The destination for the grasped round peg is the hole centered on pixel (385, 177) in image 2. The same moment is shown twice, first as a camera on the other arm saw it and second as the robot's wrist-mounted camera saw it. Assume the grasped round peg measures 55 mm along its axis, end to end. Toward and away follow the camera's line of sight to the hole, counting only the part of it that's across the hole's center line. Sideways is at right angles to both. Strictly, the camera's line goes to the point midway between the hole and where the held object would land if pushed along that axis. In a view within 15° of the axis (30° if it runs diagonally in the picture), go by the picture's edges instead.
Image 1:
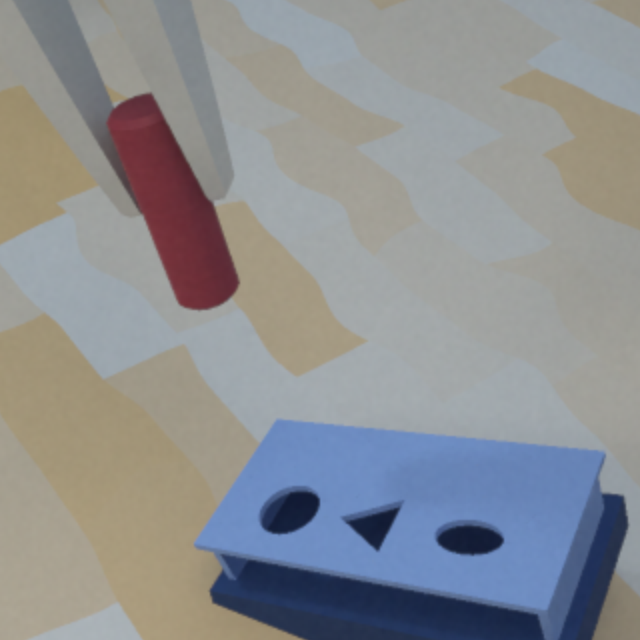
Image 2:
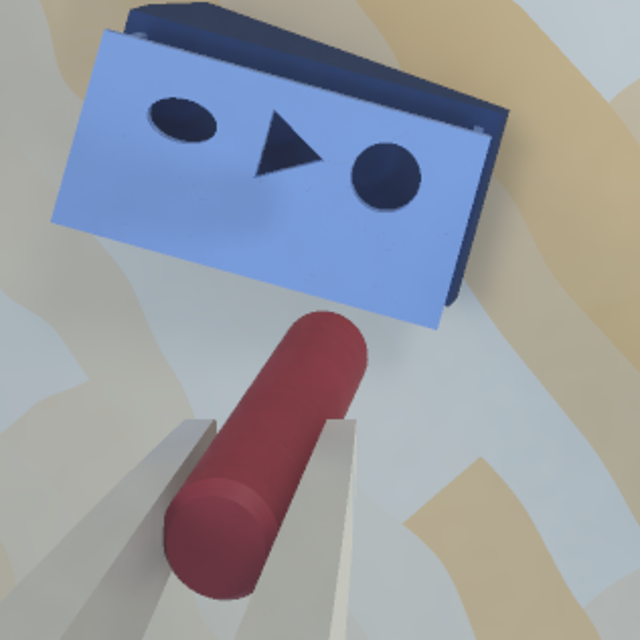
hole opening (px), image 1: [289, 509]
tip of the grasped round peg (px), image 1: [209, 294]
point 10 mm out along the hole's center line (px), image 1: [278, 489]
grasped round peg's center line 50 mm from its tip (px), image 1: [148, 126]
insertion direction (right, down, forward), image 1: [0.29, 0.69, 0.66]
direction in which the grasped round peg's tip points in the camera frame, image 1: [0.20, 0.71, 0.68]
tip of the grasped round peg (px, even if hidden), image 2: [327, 350]
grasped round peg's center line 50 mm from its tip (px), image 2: [230, 521]
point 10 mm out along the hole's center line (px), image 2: [381, 188]
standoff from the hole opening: 79 mm
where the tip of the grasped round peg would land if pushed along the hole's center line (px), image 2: [380, 216]
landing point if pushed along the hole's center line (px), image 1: [301, 483]
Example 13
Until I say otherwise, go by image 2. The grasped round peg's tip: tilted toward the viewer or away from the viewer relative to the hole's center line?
toward
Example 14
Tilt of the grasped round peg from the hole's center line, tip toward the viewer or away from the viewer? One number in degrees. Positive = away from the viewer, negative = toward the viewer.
-3
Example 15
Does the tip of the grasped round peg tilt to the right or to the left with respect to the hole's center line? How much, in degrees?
right, 5 degrees
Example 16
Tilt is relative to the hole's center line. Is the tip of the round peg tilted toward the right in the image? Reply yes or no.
yes
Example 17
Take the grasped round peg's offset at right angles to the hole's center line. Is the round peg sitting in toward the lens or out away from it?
out
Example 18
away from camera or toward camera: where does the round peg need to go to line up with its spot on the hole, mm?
toward camera, 12 mm
